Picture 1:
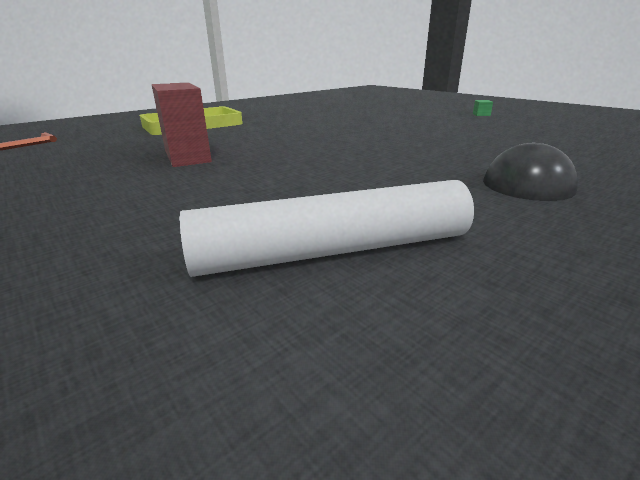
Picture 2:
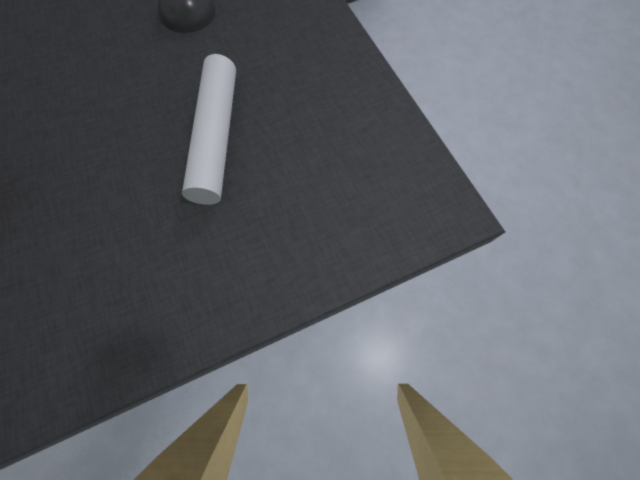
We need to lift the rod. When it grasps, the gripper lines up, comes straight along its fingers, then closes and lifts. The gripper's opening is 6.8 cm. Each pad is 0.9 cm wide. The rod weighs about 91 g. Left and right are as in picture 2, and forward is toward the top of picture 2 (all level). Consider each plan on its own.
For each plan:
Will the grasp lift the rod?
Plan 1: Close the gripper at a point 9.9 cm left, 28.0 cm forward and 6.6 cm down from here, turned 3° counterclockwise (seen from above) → No
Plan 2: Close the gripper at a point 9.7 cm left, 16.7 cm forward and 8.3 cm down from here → Yes
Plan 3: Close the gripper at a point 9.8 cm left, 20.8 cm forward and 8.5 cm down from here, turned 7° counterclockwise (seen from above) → Yes
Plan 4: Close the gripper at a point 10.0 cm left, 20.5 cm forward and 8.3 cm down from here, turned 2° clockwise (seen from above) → Yes
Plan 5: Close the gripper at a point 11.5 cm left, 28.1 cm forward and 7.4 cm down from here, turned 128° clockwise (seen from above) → No
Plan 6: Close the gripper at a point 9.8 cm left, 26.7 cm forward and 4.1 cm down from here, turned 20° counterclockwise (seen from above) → No
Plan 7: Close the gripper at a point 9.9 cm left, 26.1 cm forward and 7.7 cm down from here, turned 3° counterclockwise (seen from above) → Yes
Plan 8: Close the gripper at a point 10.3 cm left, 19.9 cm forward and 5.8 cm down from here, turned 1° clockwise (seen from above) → No
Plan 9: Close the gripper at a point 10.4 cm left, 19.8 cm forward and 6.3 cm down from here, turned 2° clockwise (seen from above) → No
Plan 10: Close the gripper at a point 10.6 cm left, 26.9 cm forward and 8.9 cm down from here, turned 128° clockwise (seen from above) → No
